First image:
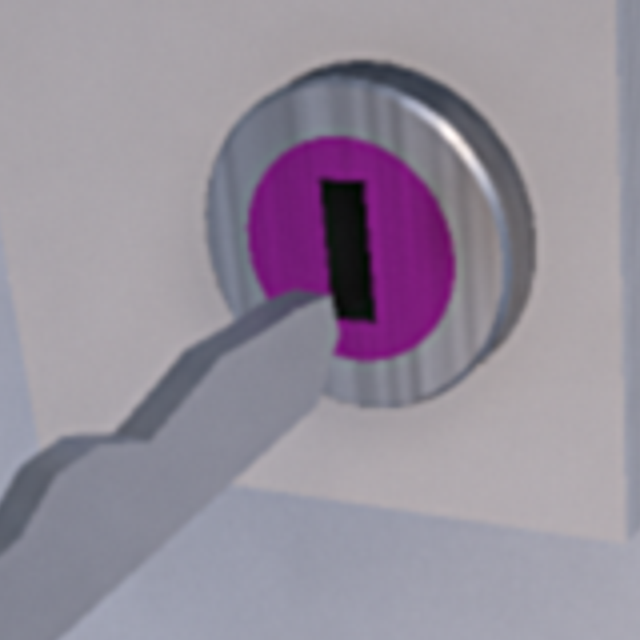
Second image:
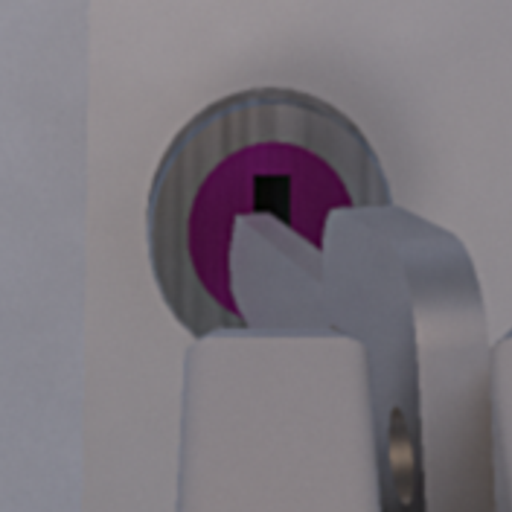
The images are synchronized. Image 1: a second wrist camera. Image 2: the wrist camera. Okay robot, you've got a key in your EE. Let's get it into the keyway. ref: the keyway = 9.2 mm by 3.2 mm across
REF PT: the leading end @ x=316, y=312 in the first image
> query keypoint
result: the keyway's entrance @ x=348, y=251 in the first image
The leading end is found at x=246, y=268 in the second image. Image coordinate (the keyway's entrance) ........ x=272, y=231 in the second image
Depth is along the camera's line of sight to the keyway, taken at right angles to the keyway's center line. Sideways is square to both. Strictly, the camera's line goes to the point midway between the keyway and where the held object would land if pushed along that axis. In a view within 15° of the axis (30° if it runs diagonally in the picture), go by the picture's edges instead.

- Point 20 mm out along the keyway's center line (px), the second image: x=293, y=330
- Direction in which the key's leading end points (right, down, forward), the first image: [0.64, -0.59, 0.50]
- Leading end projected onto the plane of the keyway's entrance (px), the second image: x=240, y=228
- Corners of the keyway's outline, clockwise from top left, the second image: x=253, y=174, x=290, y=173, x=291, y=288, x=253, y=289
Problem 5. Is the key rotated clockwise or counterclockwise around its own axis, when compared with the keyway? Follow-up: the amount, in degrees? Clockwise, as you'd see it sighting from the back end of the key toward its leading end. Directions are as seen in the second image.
0 degrees
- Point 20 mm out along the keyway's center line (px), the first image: x=175, y=375
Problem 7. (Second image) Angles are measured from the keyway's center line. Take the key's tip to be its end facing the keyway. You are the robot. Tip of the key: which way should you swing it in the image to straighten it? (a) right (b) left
a
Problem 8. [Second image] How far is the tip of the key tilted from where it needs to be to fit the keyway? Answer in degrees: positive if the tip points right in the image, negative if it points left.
-10°
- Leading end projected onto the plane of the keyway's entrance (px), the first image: x=388, y=258
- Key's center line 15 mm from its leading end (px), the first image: x=156, y=450
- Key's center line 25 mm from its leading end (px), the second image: x=322, y=341
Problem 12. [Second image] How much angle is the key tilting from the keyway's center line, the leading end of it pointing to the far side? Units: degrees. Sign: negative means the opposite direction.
8
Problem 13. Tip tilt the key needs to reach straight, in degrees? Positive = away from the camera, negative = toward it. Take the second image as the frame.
-8°
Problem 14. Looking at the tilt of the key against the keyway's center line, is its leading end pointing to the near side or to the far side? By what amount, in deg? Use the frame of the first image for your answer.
12 degrees to the near side
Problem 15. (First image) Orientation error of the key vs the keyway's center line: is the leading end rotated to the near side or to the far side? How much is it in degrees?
12 degrees to the near side
